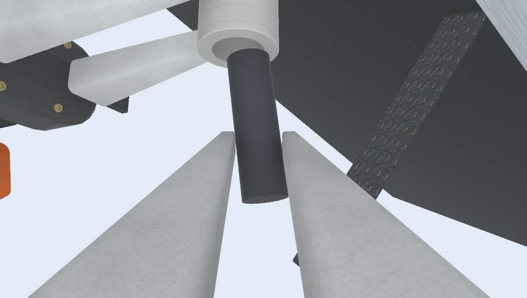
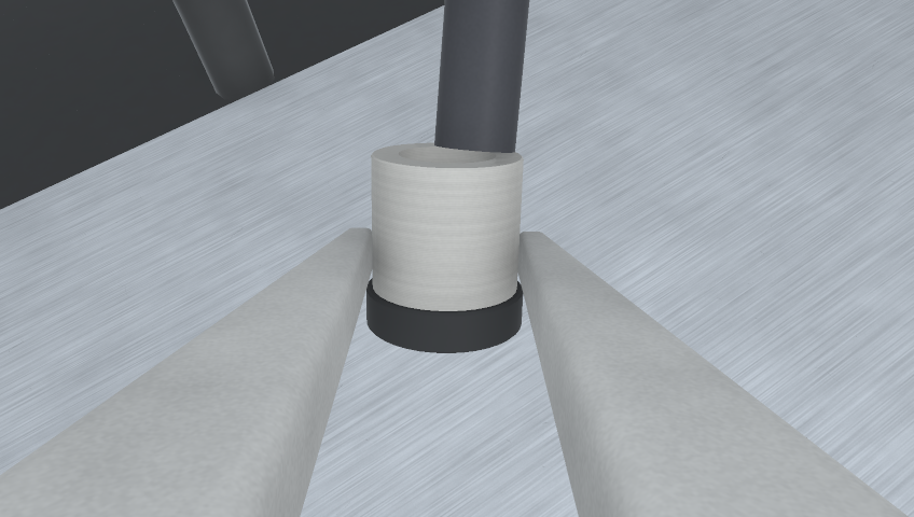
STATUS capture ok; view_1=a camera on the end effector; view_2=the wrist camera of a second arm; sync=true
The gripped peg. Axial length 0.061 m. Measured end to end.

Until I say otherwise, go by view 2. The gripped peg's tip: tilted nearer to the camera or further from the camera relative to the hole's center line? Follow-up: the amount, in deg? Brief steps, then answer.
If it were straight, the gripped peg would be seen about 81° from end-on
It's seen about 87° from end-on
Its tail end leans 87 - 81 = 6° further from the camera, so its tip points nearer to the camera
Answer: Nearer, 6 degrees
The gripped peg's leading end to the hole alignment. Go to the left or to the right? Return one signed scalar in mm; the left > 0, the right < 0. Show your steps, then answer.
Tip at (474, 148), hole at (447, 154)
Gap along the axis ≈ 1.2 mm
Pushed straight in, it lands at (474, 153)
Its miss has a component of 27.0 px to the right
Scale that way ≈ 4.45 px/mm
Offset = 27.0 / 4.45 = 6.1 mm
Answer: 6.1
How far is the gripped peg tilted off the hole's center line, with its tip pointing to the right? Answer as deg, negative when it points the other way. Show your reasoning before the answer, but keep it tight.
Tip at (474, 148)
30 mm back along its center line: (486, 9)
If it were straight, that would be at (479, 7)
The difference has a component of 7.7 px to the right
At about 4.66 px/mm, that's 7.7 / 4.66 = 1.7 mm
Its tail end leans asin(1.7 / 30) = 3° that way, so its tip points to the left
Answer: -3
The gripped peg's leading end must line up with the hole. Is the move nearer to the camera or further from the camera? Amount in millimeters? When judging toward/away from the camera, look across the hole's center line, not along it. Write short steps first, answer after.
View 2: tip at (474, 148), hole at (447, 154)
View 1: tip at (248, 59), hole at (238, 51)
Let g be the gap along the axis, d the offset away from view 2's camera, and s the offset to the right in view 2
s ≈ 6.1 mm
In view 2 it looks 1.4 mm out along the axis: 0.99 g + 0.17 d = 1.4
In view 1 it looks 4.2 mm across the axis (right is positive): 0.88 d + 0.48 s = 4.2
Solving: g = 1.2 mm, d = 1.4 mm
Answer: Nearer, 1.4 mm
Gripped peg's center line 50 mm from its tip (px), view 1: (262, 172)
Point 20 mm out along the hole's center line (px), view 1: (237, 95)
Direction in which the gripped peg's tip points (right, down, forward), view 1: [-0.12, -0.96, 0.27]
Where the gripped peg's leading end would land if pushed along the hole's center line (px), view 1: (248, 56)
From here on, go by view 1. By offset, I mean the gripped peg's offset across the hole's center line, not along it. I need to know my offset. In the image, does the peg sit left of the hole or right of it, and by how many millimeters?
Right of it, 4.2 mm
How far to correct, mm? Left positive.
4.2 mm
